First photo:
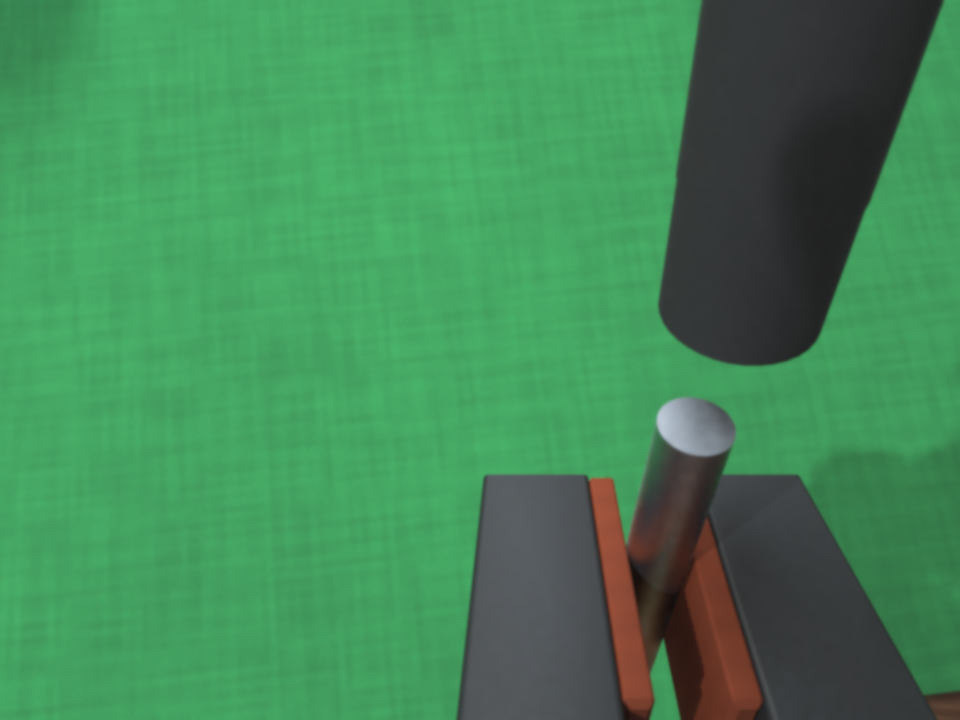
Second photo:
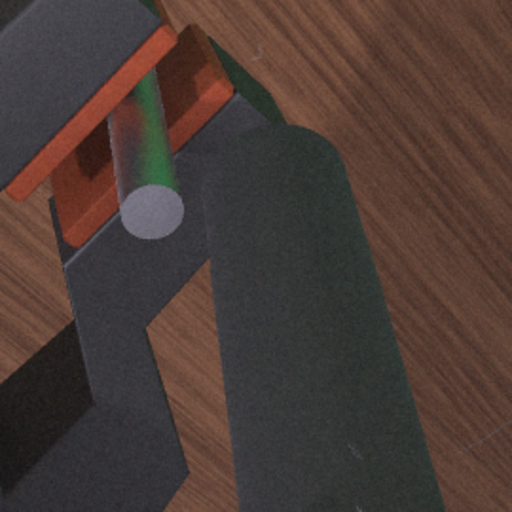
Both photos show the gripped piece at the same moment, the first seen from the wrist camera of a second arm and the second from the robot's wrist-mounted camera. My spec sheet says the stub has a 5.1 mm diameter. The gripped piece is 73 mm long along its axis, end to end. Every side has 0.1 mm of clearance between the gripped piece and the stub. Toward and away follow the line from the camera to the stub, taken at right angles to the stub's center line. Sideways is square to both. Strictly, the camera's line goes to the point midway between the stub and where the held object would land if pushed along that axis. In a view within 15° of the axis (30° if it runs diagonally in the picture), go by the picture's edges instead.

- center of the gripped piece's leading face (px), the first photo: (737, 312)
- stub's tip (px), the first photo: (696, 425)
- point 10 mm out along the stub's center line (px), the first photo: (731, 309)
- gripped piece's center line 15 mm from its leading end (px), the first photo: (786, 120)
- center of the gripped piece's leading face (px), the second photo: (274, 187)
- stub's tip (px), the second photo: (152, 212)
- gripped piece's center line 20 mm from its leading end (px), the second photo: (304, 335)
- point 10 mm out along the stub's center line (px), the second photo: (164, 282)
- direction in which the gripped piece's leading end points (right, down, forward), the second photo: [0.01, -0.63, 0.77]
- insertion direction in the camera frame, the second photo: [-0.05, -0.65, 0.76]
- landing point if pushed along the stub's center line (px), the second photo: (269, 173)
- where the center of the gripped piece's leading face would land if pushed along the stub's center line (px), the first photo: (730, 336)
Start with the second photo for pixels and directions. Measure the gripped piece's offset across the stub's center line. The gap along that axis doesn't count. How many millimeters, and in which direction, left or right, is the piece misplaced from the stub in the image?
9.8 mm, right
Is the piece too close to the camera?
Yes.
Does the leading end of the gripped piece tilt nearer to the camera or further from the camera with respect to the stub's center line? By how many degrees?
2° further
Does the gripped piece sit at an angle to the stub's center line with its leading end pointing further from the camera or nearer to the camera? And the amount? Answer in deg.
2° further
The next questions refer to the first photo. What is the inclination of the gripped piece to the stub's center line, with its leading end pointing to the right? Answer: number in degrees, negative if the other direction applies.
2
